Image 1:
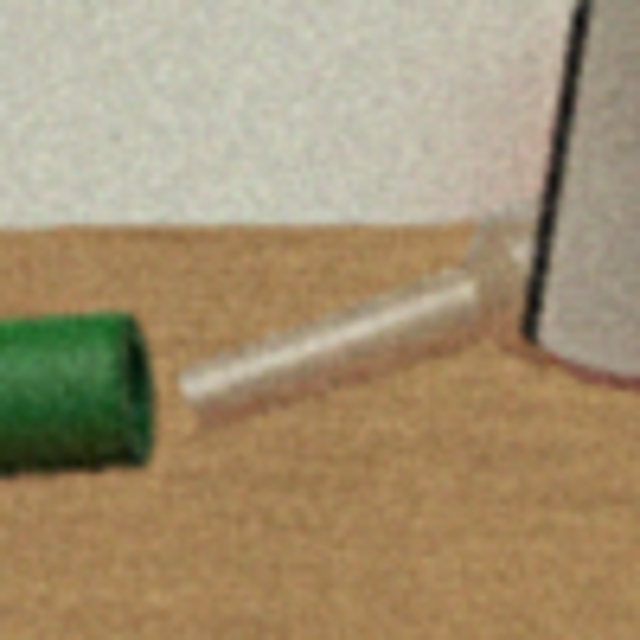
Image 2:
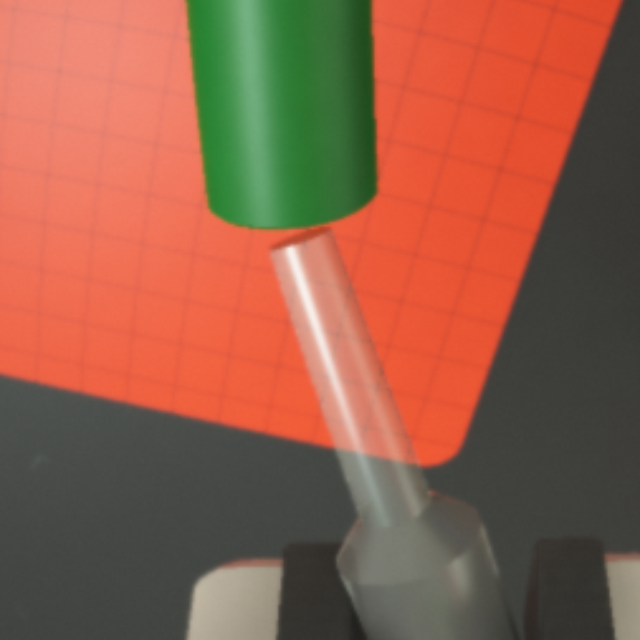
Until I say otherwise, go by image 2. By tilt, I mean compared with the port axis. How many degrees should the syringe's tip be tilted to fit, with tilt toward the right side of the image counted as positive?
14°
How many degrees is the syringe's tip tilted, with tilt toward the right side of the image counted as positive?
-14°
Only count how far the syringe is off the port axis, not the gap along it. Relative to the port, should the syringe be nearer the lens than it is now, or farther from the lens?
Nearer
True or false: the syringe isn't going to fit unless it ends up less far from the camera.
True
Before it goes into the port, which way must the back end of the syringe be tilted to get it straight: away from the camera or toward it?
The back end must be tilted 14° away from the camera.
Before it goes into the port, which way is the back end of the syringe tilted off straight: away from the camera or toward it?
The back end is tilted 14° toward the camera.
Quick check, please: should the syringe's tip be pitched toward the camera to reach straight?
Yes
